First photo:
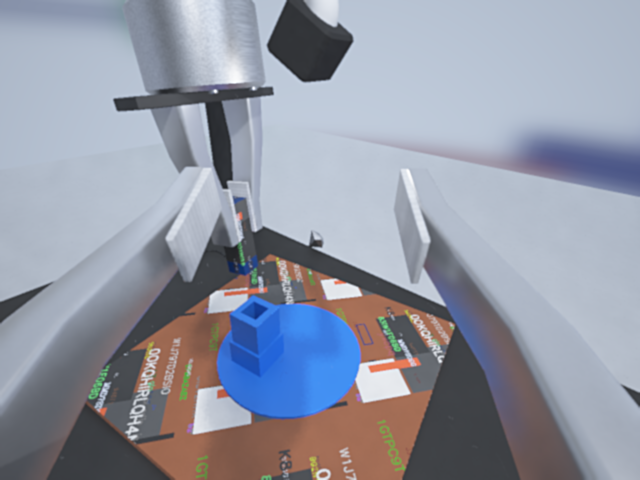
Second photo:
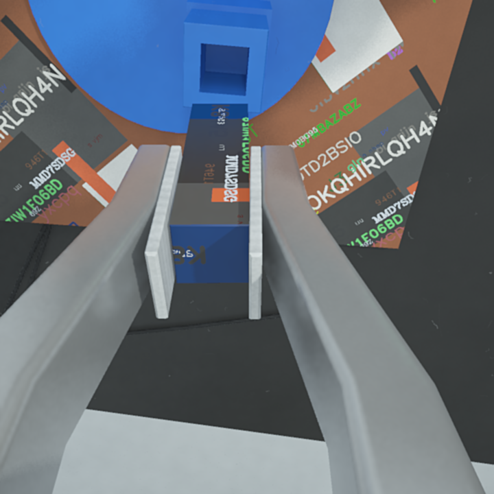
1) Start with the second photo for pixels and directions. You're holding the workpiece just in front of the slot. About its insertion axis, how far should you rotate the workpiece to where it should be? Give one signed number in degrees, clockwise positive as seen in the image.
+4.7°

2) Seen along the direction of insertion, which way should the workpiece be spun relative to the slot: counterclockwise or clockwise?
It should be spun clockwise.

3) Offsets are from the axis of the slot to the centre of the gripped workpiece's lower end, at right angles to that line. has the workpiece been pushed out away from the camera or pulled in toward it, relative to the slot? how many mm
pushed out away from the camera, 6.3 mm

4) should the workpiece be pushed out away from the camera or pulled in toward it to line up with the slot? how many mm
pulled in toward the camera, 6.3 mm

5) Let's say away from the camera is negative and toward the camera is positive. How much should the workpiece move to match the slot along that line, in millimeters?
+6.3 mm

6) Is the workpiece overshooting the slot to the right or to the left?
right

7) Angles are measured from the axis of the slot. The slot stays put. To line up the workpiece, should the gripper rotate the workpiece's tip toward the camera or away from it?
Rotate the tip 6.0° away from the camera.

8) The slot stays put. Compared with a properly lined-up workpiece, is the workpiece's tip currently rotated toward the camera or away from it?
The tip is rotated 6.0° toward the camera.
